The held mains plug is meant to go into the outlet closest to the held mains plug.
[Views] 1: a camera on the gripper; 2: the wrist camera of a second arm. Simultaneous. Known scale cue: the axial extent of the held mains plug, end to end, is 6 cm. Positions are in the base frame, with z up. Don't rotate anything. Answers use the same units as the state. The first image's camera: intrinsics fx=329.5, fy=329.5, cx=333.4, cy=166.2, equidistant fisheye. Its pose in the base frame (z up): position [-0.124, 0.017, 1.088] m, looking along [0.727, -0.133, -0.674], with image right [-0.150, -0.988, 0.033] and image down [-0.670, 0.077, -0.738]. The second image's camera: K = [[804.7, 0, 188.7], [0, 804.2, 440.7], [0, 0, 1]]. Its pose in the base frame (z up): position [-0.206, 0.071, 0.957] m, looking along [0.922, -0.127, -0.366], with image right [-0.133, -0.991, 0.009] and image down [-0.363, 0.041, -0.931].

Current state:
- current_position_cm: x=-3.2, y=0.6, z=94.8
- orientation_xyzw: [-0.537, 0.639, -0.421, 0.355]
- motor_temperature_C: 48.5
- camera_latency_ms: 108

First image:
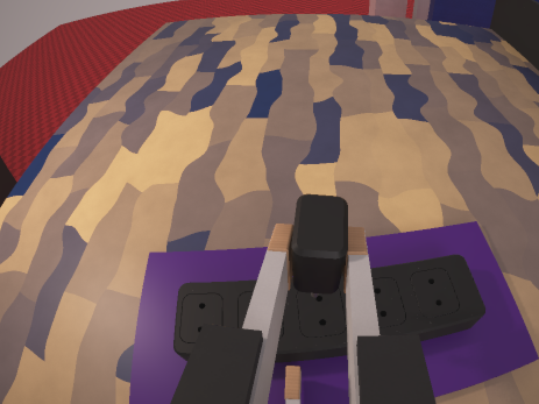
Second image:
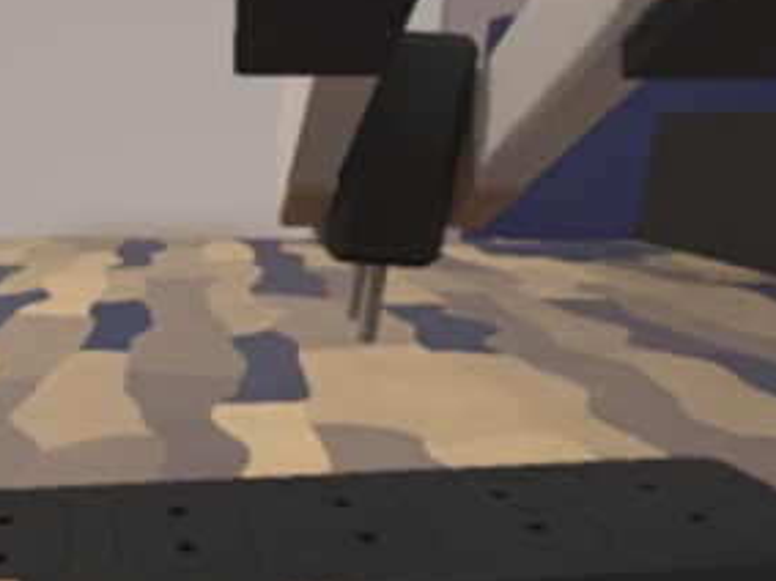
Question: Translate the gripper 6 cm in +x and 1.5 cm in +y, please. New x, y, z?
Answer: x=2.8, y=2.1, z=94.8
